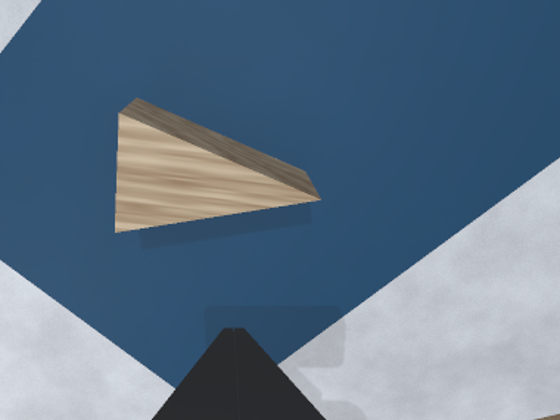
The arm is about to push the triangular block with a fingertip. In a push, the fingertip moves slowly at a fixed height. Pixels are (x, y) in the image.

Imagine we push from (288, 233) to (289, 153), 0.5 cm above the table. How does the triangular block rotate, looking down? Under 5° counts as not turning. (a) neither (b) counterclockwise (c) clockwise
b
